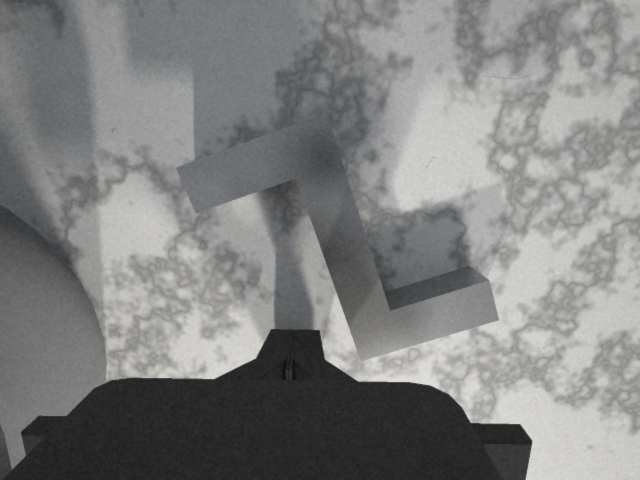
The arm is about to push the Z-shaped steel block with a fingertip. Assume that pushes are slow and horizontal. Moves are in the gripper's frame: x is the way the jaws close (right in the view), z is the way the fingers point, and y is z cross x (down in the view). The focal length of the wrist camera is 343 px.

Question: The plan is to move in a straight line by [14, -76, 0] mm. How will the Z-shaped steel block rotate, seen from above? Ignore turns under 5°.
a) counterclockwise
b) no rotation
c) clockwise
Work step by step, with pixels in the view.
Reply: The push goes from [295, 351] to [334, 145].
In the view, it goes mostly up.
The center of mass is at [343, 241].
The push's line passes left of the center of mass.
Pushing up, left of the center of mass, turns it clockwise.
Answer: c

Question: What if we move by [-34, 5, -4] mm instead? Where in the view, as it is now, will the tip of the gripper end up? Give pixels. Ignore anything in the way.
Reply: [205, 367]
